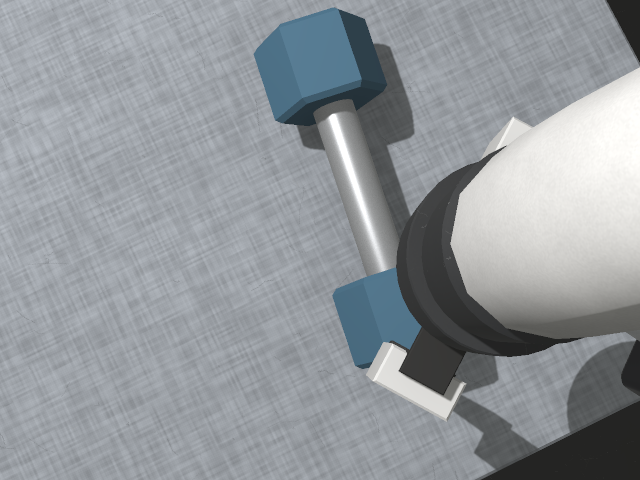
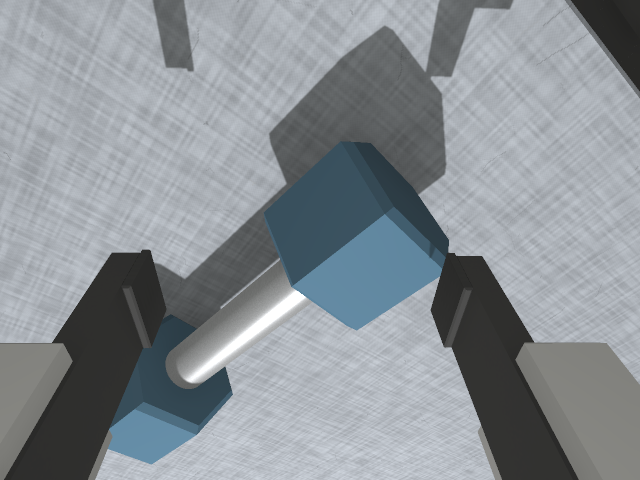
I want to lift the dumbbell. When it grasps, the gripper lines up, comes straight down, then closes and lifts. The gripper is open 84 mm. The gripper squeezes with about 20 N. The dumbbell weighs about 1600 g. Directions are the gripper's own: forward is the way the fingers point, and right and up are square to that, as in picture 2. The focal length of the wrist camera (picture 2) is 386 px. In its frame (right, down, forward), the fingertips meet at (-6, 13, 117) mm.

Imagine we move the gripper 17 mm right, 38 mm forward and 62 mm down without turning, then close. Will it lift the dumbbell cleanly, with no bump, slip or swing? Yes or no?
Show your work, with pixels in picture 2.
Open fingertips: (247, 326) and (422, 326)
Their height above the table: 35 mm
Way in: a finger hits the dumbbell at (244, 337).
Answer: No
